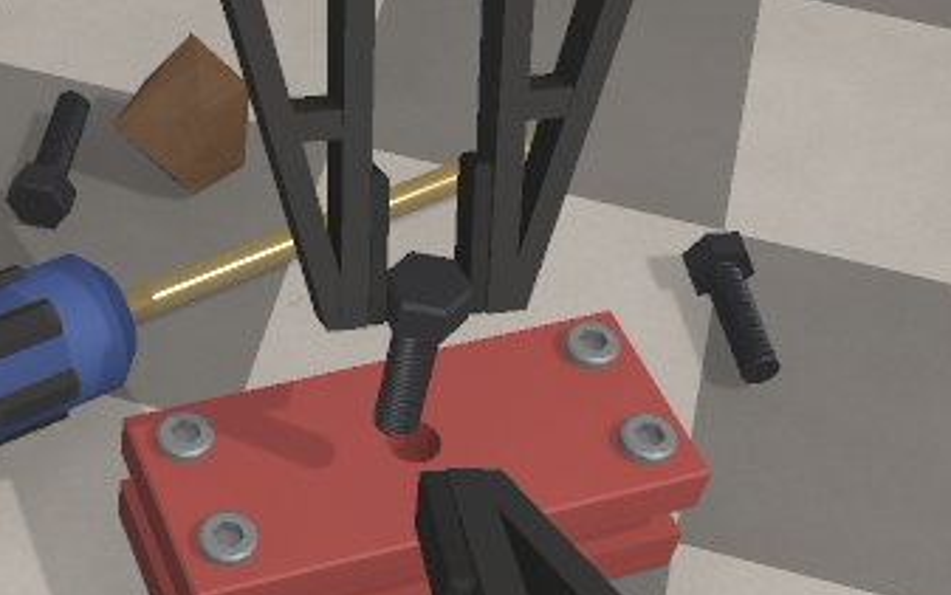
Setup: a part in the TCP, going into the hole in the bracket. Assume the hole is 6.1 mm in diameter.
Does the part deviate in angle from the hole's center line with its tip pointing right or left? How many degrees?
0 degrees

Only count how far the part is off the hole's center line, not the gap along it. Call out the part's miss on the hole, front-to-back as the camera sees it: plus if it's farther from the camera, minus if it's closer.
-6.0 mm

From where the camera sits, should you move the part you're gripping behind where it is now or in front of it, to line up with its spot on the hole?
Behind

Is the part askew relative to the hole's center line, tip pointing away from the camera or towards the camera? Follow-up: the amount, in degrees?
0 degrees

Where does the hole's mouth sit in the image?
(413, 441)

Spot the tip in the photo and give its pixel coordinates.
(395, 420)

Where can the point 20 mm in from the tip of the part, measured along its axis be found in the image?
(427, 290)

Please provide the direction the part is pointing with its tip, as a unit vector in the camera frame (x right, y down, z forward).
[-0.03, 0.58, 0.81]

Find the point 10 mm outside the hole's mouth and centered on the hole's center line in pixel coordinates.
(428, 383)

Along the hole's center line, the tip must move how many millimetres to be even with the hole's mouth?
9.8 mm

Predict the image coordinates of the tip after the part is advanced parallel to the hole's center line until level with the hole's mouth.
(382, 477)
